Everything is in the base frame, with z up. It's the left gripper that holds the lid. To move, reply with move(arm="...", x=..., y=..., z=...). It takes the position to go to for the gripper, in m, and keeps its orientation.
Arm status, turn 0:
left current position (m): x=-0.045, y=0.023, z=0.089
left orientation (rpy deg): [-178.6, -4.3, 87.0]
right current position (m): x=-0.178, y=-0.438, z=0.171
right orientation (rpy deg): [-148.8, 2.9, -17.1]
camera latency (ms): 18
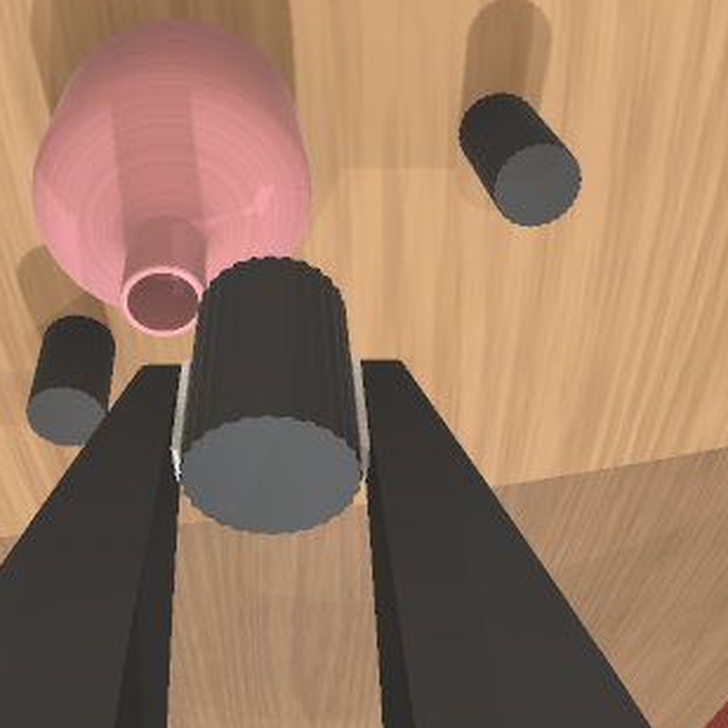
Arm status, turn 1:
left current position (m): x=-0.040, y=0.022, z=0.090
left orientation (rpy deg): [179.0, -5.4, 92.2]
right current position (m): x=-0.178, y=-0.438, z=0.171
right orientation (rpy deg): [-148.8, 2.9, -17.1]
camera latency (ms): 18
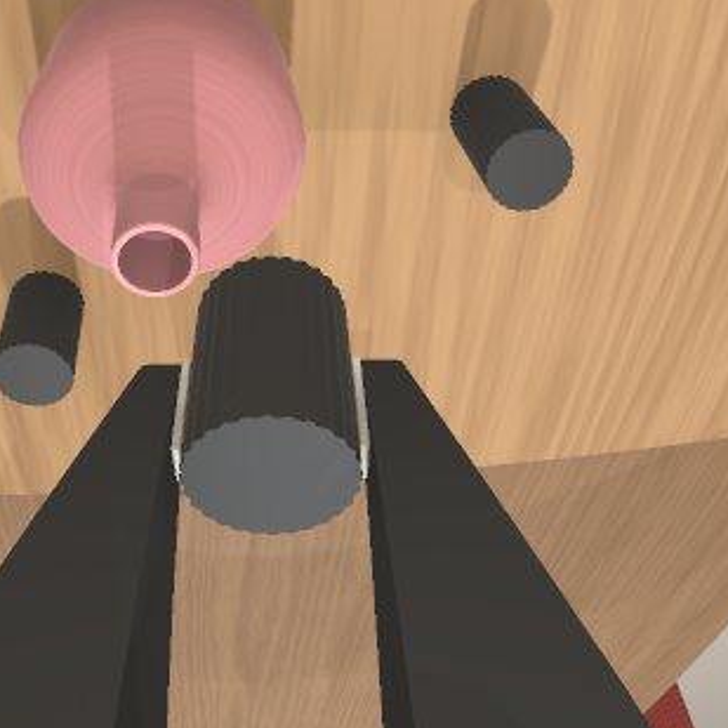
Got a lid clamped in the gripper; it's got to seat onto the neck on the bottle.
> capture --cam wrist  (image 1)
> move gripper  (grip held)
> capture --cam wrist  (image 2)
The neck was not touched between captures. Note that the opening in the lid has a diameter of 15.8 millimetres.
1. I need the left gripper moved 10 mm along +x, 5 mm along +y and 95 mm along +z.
move(arm="left", x=-0.030, y=0.027, z=0.185)
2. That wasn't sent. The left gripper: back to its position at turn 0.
move(arm="left", x=-0.045, y=0.023, z=0.089)
